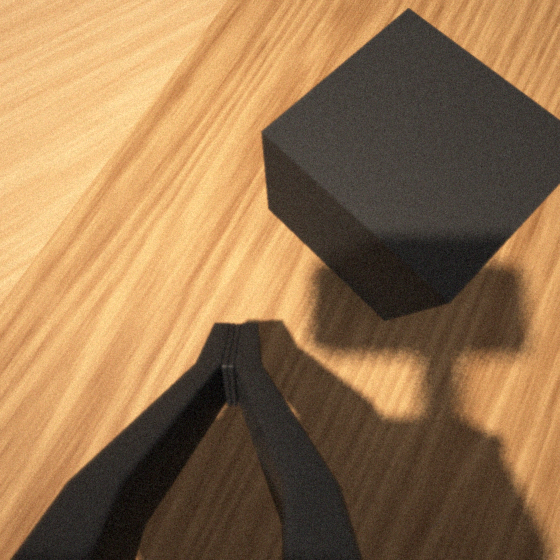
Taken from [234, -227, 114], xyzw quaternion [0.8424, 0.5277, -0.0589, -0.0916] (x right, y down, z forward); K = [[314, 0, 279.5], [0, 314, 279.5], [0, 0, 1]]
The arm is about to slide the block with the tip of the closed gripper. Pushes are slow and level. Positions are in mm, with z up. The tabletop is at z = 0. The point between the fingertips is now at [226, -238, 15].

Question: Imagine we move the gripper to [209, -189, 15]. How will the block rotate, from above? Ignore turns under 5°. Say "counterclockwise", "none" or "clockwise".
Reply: none
